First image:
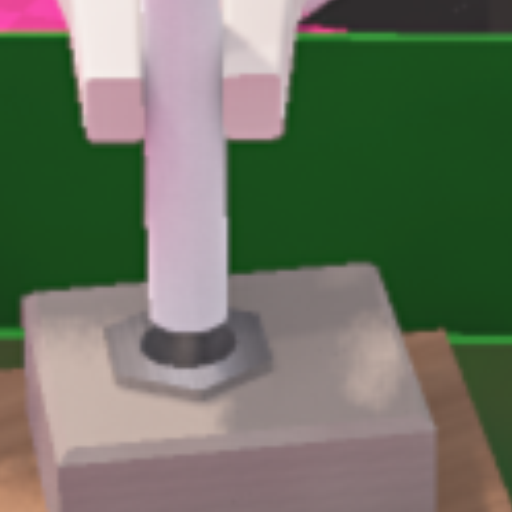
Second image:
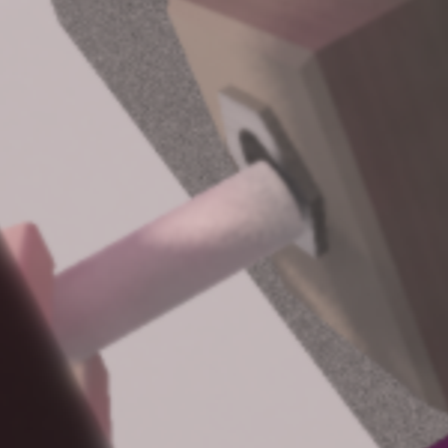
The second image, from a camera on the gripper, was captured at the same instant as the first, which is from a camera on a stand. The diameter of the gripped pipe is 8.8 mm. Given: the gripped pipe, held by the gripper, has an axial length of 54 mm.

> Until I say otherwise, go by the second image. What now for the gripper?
Move the gripped pipe 2.9 mm up in the image and 4.0 mm away from the camera. Then guide it straight in.
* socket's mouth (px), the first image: [187, 343]
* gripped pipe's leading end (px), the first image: [188, 312]
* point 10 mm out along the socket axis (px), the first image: [186, 266]
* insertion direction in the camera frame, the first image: [0.02, 0.91, 0.41]
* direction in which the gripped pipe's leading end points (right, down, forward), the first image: [0.02, 0.91, 0.41]
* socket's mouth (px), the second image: [266, 174]
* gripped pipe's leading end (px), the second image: [280, 198]
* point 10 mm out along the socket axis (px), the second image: [184, 220]
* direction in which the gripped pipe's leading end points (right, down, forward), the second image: [0.87, -0.48, 0.11]
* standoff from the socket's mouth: 1.1 mm
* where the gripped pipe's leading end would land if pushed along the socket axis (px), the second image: [289, 193]
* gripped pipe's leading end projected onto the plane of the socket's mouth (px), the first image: [189, 320]
